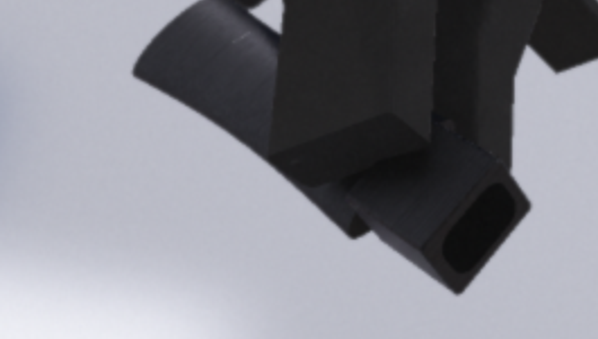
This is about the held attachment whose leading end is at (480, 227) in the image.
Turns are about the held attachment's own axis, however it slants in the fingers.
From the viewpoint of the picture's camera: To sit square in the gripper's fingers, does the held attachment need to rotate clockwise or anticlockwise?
Anticlockwise

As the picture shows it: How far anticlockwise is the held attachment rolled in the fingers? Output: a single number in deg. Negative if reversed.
-10

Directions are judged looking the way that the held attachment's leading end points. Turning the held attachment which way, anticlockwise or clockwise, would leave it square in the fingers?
Clockwise
